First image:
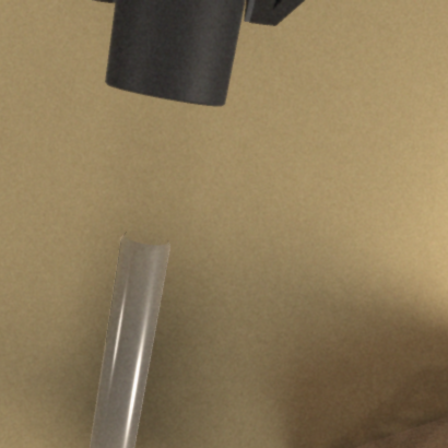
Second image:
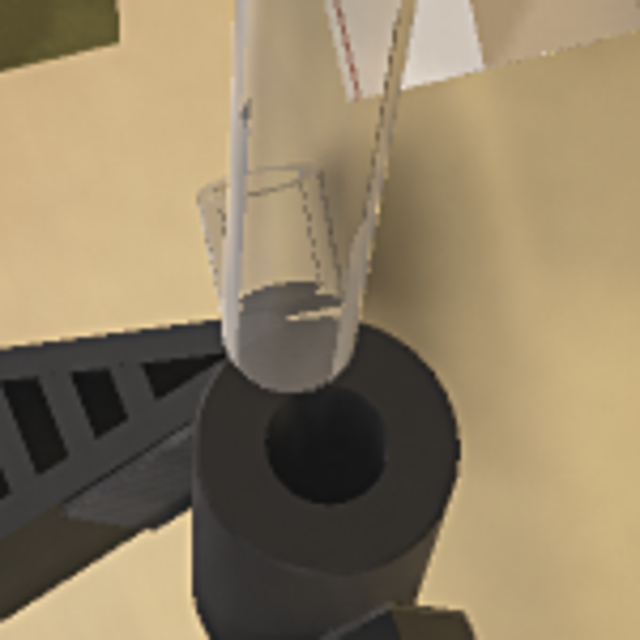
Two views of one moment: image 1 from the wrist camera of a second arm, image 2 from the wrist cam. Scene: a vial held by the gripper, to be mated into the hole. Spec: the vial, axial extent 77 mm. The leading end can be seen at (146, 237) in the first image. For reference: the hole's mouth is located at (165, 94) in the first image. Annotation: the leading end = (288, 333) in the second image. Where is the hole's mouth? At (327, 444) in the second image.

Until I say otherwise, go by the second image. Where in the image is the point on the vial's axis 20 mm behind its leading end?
(301, 214)
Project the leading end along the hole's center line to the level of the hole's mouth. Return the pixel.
(275, 452)
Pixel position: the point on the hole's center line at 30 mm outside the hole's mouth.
(351, 301)
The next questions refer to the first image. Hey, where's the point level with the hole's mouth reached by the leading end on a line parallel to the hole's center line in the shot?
(169, 97)
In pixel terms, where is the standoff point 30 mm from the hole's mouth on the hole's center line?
(139, 251)
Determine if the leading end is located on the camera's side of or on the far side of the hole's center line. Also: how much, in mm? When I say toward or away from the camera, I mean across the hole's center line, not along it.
4.2 mm to the camera's side
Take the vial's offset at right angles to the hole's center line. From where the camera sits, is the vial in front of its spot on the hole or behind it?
in front
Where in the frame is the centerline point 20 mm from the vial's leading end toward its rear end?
(130, 333)
